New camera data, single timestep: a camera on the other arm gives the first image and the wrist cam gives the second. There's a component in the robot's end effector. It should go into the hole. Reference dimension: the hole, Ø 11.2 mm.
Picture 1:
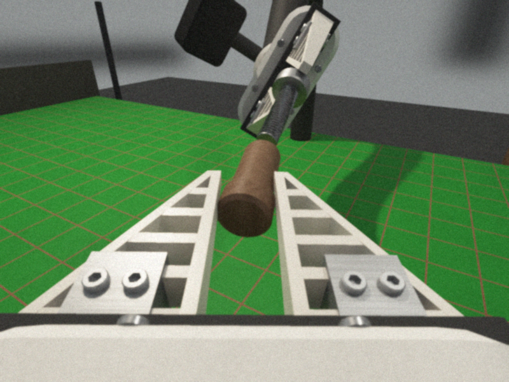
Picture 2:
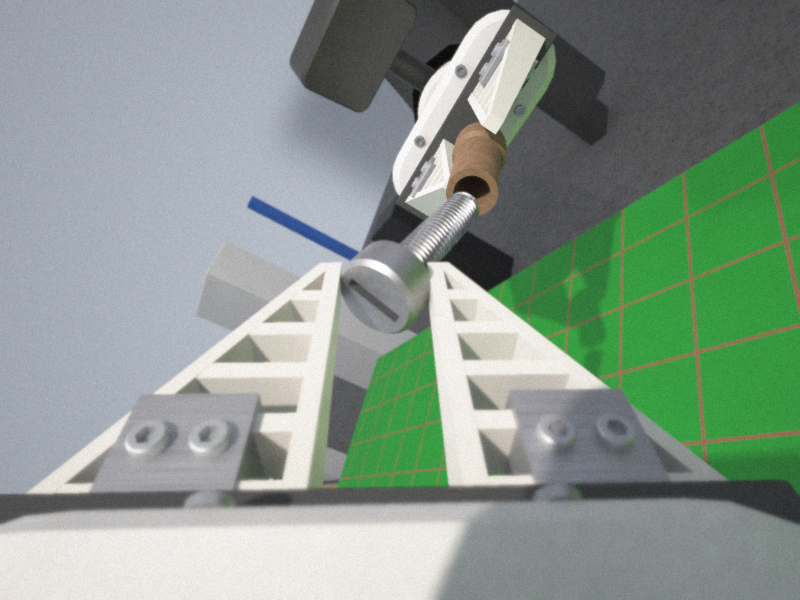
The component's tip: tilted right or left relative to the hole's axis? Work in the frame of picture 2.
Right
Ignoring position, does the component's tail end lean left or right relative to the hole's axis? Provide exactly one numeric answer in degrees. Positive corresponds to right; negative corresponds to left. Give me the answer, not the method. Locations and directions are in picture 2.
-18
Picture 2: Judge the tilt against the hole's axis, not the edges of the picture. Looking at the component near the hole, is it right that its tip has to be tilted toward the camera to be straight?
No
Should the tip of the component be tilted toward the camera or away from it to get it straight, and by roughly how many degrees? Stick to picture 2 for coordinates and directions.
Away from the camera, 2°
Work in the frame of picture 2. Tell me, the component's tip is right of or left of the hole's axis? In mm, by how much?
Left, 1 mm
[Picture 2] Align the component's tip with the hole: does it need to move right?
Yes
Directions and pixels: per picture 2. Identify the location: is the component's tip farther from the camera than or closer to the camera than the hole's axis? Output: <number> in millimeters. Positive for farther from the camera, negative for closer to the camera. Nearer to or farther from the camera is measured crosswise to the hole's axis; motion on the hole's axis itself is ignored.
0
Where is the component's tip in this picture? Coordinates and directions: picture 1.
(266, 141)
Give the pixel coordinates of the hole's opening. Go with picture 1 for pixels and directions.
(262, 156)
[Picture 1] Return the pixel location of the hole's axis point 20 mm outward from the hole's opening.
(268, 135)
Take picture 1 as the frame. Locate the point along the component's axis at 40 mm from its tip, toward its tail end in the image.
(289, 91)
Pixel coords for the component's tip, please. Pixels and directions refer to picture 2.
(463, 207)
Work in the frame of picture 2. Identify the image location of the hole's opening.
(471, 193)
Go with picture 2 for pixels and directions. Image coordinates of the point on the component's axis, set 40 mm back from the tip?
(392, 281)
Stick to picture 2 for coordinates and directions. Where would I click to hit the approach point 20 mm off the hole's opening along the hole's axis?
(465, 225)
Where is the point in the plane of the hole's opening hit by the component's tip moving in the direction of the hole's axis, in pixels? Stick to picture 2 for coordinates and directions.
(467, 191)
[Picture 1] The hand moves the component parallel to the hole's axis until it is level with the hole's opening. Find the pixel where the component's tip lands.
(262, 153)
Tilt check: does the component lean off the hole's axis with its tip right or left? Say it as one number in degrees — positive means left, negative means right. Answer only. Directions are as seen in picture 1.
5
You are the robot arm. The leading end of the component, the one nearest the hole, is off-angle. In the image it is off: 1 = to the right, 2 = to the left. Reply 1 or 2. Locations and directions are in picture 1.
2
